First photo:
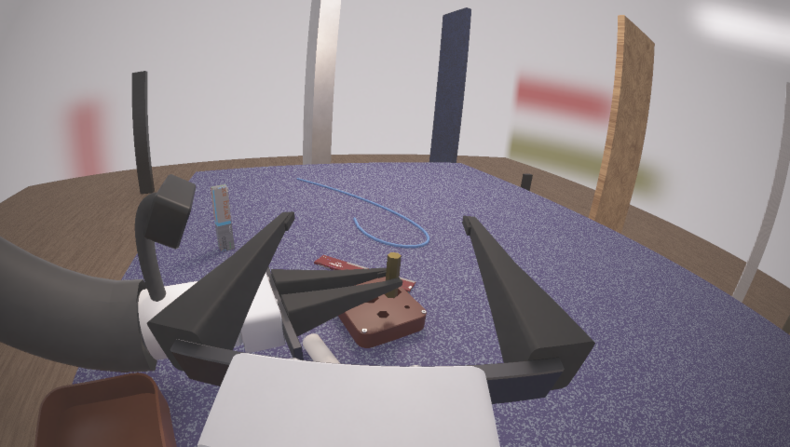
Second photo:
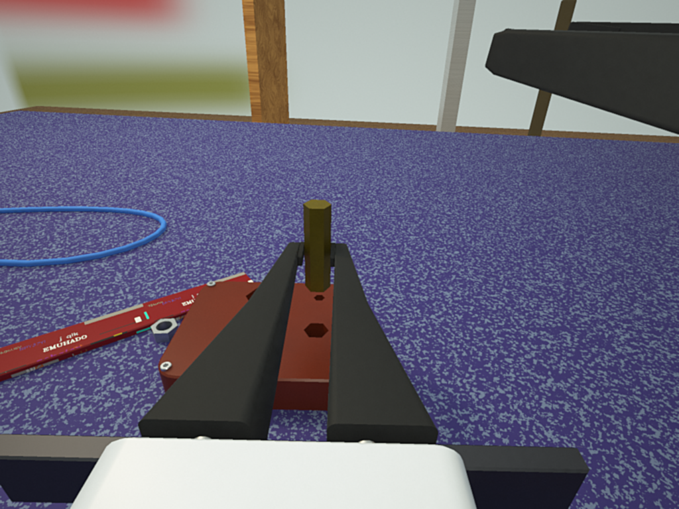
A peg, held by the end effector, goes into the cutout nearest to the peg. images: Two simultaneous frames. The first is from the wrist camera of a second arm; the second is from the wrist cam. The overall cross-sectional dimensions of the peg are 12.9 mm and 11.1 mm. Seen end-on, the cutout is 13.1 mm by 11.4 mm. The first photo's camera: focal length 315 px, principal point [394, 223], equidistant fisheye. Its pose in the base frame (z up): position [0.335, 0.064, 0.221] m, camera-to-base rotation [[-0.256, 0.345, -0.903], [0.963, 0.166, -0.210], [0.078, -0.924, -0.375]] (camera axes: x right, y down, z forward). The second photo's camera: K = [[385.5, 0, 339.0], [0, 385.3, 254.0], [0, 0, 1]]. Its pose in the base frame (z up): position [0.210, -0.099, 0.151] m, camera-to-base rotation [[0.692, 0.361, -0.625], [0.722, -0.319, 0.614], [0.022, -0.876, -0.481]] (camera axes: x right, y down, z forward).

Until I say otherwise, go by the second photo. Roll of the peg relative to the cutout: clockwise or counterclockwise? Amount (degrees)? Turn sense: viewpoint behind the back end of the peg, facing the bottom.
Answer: 0 degrees

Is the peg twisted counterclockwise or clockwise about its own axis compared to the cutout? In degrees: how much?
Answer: 0 degrees

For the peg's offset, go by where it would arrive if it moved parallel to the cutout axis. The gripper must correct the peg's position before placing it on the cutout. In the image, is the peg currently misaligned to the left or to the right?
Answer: To the right

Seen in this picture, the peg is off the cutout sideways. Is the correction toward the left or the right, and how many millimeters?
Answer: Toward the left, 1.0 mm

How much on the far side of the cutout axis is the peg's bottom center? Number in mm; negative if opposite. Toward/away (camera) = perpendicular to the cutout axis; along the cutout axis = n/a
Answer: +6.9

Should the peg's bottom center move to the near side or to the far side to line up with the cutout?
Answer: Near side
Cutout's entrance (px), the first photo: [383, 314]
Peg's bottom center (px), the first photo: [390, 294]
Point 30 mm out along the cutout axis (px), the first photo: [384, 290]
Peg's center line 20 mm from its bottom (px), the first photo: [392, 277]
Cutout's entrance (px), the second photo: [316, 330]
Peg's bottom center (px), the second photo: [317, 285]
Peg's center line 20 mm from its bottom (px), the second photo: [317, 251]
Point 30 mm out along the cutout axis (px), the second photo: [315, 281]
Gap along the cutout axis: 22.9 mm
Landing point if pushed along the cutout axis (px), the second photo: [318, 321]
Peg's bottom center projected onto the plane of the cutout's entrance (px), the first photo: [389, 312]

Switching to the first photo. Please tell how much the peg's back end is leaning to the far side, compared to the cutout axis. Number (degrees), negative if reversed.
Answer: 0

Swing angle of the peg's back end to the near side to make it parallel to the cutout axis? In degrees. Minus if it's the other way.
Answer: 0
